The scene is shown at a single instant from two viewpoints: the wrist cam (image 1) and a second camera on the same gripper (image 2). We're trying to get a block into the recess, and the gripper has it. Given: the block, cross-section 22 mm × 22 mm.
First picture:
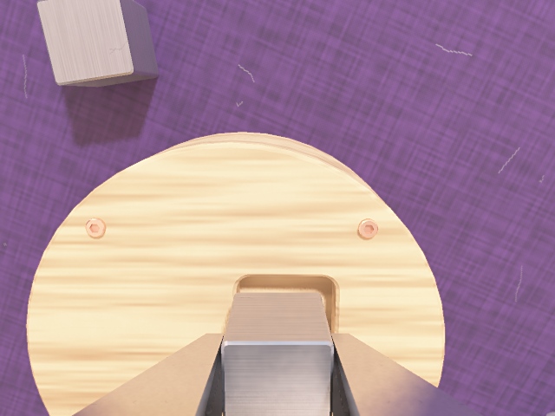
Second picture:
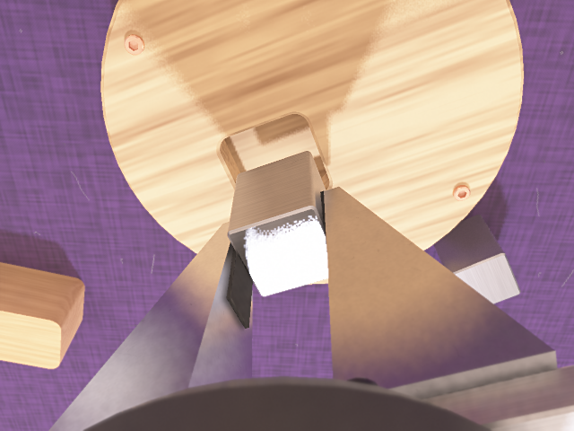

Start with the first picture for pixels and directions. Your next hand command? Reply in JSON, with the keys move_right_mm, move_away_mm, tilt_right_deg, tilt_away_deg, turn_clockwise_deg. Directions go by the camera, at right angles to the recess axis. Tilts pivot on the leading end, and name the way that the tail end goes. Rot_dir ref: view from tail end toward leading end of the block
{"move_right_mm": 2.3, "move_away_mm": 3.4, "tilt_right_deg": -1, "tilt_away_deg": 3, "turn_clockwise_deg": 0}
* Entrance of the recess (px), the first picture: (286, 324)
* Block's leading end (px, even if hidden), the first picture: (277, 332)
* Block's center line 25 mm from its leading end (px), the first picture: (277, 385)
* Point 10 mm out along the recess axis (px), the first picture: (286, 341)
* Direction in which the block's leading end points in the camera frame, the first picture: [0.00, -0.18, 0.98]
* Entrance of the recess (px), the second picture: (275, 167)
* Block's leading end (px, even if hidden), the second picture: (286, 193)
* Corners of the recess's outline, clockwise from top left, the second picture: (214, 143), (303, 110), (333, 191), (251, 217)
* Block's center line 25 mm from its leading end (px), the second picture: (286, 247)
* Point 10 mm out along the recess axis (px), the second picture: (274, 183)
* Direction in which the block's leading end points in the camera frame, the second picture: [0.00, -0.56, 0.83]
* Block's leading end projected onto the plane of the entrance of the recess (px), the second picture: (286, 175)
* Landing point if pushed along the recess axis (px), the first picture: (278, 312)

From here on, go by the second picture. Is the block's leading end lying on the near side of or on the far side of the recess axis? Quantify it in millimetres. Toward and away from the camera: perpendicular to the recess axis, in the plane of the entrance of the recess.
Far side, 2.3 mm
